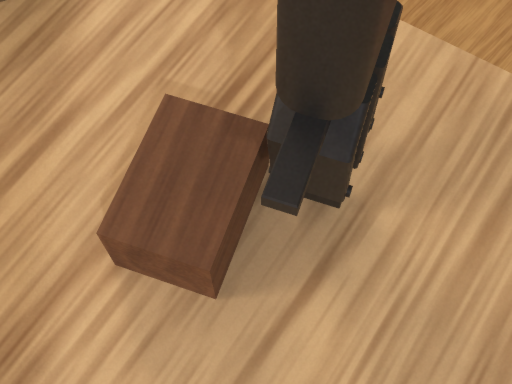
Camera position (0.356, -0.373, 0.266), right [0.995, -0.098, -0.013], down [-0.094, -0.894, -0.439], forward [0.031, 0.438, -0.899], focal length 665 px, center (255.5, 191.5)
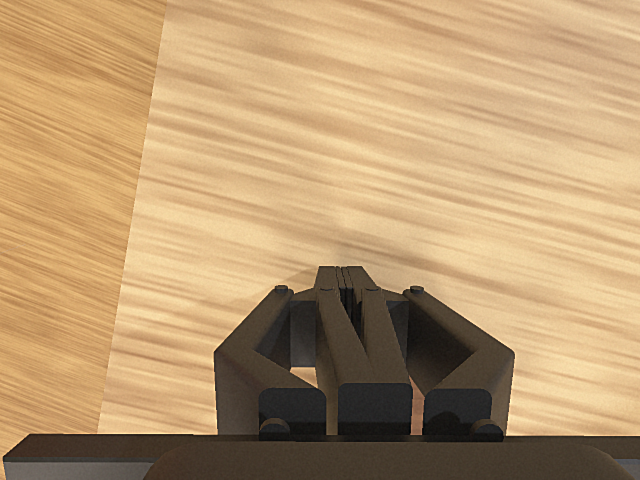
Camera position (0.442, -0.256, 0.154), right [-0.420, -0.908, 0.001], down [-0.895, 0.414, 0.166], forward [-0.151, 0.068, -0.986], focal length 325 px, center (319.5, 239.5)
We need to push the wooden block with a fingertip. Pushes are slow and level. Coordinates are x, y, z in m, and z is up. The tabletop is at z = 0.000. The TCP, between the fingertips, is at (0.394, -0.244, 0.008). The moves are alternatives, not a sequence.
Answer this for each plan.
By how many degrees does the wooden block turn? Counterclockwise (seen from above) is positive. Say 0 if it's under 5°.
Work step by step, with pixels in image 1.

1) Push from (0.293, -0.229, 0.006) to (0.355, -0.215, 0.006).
Center of mass: (190, 195)
Path: (88, 173) to (225, 133)
Looking along the push, its line passes 0.031 m left of the center of mass.
Pushing on the left turns it clockwise.
Answer: -40

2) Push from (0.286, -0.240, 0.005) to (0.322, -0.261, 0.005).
Center of mass: (190, 195)
Path: (72, 197) to (156, 233)
Looking along the push, its line passes 0.017 m right of the center of mass.
Pushing on the right turns it counterclockwise.
Answer: 13

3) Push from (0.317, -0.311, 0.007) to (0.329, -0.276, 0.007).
Center of mass: (190, 195)
Path: (148, 352) to (175, 264)
The line of the push goes through the center of mass.
That leaves almost no lever to turn it.
Answer: 0

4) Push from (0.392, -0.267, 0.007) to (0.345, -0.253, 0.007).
Center of mass: (190, 195)
Path: (323, 229) to (209, 209)
The line of the push goes through the center of mass.
That leaves almost no lever to turn it.
Answer: 0

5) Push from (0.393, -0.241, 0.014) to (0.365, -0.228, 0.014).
Center of mass: (190, 195)
Path: (318, 167) to (249, 146)
Looking along the push, its line passes 0.032 m right of the center of mass.
Pushing on the right turns it counterclockwise.
Answer: 22
